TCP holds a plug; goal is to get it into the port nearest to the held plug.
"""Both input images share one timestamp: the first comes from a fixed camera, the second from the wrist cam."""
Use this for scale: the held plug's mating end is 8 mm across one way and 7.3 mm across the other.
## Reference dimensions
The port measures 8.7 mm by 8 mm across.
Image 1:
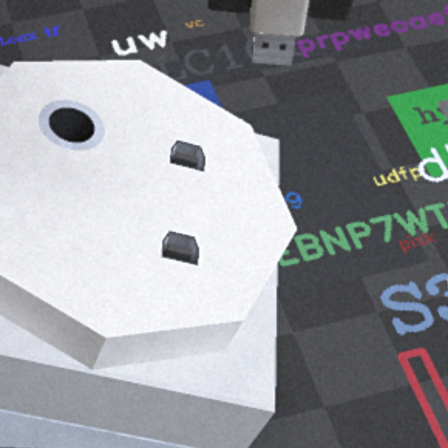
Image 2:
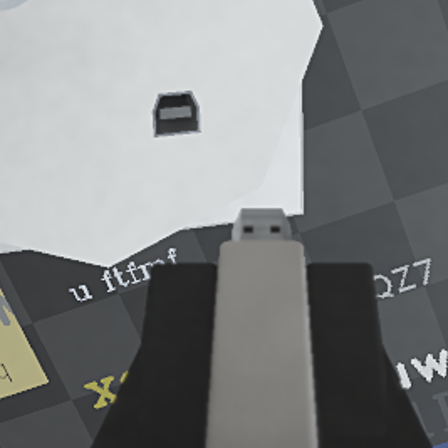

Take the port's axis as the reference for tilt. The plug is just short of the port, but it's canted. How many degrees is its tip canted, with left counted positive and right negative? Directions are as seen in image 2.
-15°

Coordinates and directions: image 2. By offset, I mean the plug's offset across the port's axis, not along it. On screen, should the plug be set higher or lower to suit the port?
lower

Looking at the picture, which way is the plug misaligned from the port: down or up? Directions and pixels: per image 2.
Up

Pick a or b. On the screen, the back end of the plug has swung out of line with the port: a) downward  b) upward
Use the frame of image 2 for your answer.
a

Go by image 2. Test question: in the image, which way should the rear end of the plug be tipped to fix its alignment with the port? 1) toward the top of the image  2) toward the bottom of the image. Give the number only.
1
